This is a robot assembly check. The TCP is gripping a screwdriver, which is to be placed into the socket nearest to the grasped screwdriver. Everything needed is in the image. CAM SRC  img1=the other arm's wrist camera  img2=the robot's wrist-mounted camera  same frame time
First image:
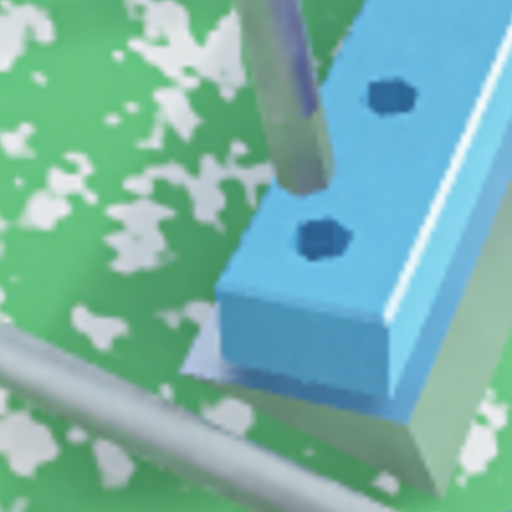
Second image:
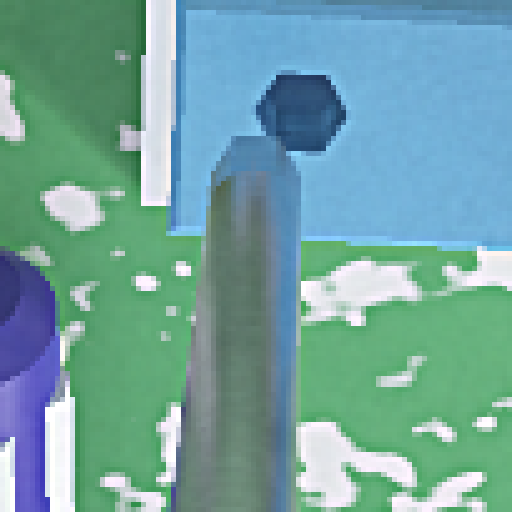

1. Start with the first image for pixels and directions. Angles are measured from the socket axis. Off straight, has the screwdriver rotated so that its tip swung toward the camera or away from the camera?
Toward the camera
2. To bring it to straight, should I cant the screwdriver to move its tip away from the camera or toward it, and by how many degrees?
Tip away from the camera, 2.8°
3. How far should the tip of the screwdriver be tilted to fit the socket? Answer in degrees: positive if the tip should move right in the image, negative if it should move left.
-6.9°
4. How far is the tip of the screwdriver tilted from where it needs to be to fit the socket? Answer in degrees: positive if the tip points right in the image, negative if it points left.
+6.9°
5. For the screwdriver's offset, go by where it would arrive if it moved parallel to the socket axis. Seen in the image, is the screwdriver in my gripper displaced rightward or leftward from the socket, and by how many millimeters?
Leftward, 1.0 mm
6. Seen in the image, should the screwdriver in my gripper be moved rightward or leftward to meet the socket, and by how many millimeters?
Rightward, 1.0 mm
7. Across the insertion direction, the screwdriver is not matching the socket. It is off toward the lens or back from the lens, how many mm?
Toward the lens, 2.9 mm.
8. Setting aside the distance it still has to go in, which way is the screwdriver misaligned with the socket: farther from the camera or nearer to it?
Nearer
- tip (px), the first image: [307, 180]
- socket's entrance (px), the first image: [320, 239]
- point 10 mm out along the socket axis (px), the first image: [316, 168]
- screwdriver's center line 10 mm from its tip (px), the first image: [290, 103]
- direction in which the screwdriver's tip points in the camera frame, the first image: [0.32, 0.75, 0.58]
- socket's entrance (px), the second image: [301, 113]
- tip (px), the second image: [256, 172]
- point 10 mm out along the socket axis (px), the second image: [299, 167]
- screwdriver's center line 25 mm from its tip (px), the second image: [248, 288]
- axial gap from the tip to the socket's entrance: 11.0 mm
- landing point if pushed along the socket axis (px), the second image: [260, 112]
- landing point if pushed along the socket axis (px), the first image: [312, 258]
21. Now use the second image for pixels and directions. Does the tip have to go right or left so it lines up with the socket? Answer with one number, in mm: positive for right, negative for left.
3.1
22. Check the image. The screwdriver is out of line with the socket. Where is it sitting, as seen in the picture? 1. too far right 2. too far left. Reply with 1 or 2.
2
